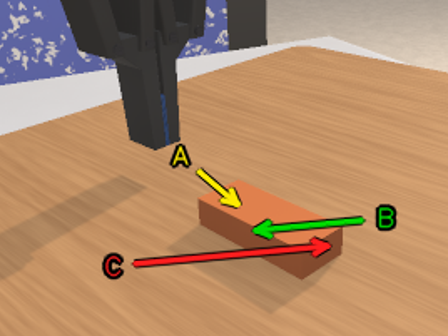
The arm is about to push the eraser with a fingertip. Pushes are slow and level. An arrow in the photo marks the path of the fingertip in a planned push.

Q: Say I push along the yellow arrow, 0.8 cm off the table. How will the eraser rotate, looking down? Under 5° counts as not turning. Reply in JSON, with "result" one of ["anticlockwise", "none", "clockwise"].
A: {"result": "none"}
